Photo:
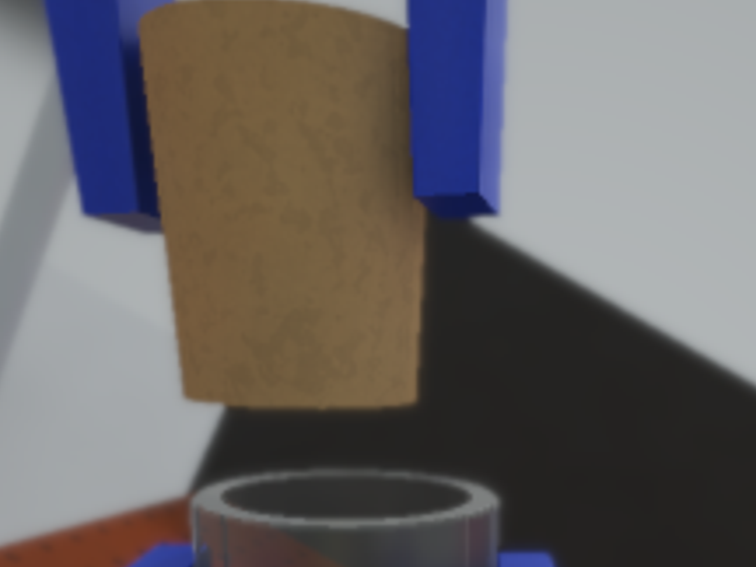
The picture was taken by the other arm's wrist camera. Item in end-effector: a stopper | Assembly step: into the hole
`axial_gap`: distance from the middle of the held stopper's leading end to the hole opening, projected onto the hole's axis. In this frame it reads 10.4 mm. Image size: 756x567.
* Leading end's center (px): [302, 398]
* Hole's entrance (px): [348, 494]
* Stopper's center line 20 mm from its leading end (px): [296, 207]
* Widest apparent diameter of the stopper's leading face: 232 px
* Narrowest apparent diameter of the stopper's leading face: 18 px
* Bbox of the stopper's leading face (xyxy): [183, 389, 415, 408]
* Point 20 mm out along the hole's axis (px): [345, 310]
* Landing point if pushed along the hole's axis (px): [305, 488]
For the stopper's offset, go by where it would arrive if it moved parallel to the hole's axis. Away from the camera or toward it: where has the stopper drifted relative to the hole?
Away from it
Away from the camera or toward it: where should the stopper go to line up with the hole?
Toward it
